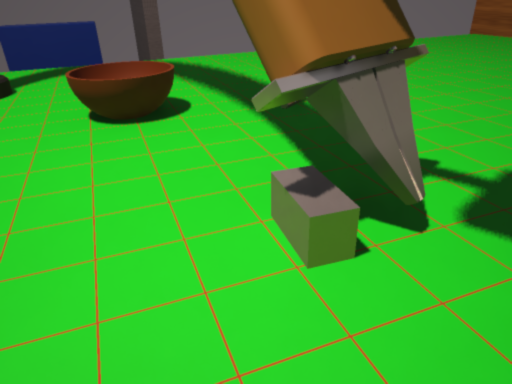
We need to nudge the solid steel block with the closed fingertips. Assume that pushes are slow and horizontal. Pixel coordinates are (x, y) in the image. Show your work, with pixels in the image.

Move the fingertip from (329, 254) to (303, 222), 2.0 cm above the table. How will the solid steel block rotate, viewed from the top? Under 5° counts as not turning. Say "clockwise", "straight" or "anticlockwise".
Center of mass: (310, 212)
Looking along the push, its line passes 1.1 cm left of the center of mass.
Pushing on the left turns it clockwise.
Answer: clockwise
